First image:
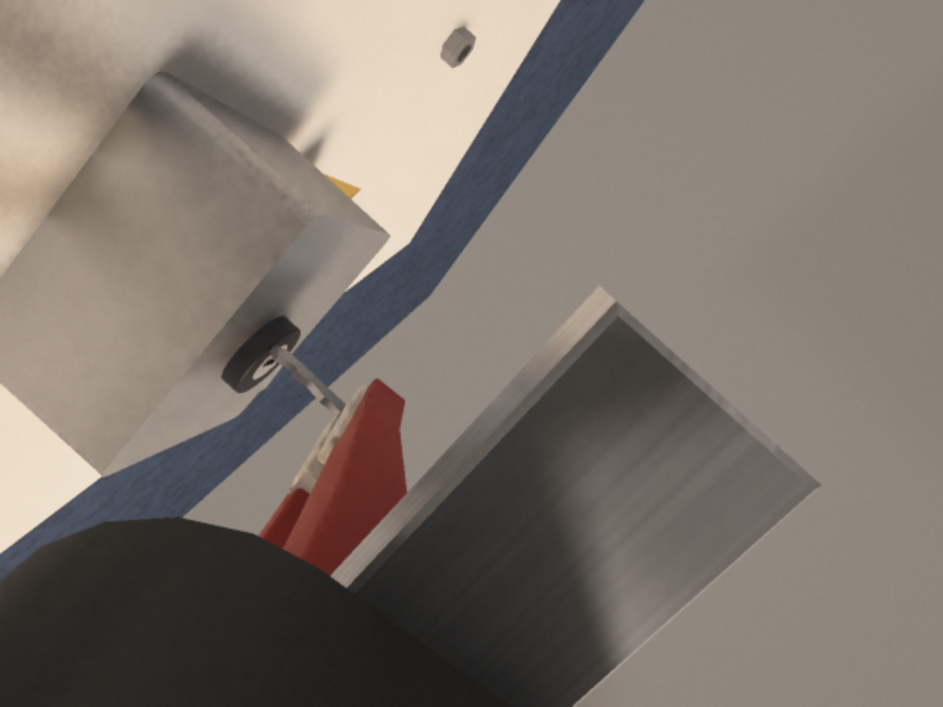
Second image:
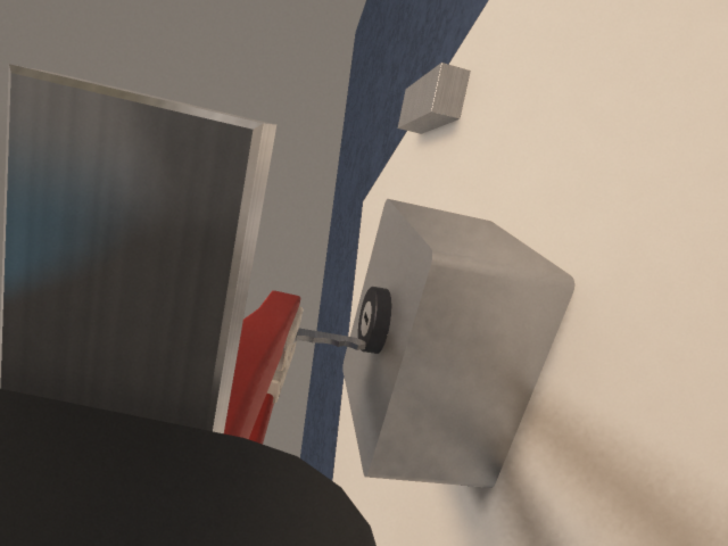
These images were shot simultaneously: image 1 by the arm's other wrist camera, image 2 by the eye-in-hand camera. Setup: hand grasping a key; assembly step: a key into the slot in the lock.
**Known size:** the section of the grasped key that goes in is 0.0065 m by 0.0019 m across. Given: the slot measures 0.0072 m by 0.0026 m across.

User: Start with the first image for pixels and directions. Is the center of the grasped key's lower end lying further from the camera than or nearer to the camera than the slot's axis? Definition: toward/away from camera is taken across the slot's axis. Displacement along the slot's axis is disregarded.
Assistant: nearer

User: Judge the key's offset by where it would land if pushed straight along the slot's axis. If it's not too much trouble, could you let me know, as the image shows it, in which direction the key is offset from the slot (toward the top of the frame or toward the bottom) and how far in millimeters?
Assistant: Toward the top of the frame, 3.0 mm
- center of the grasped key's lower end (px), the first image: (272, 348)
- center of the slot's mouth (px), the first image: (270, 362)
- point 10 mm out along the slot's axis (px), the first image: (297, 387)
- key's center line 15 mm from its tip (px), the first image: (316, 388)
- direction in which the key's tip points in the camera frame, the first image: [-0.73, -0.68, -0.01]
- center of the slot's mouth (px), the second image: (366, 318)
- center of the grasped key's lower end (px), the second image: (365, 345)
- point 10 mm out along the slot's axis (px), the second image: (338, 314)
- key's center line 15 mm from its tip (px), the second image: (322, 338)
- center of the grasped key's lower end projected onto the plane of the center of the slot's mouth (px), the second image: (365, 345)
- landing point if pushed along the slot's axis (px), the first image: (272, 347)
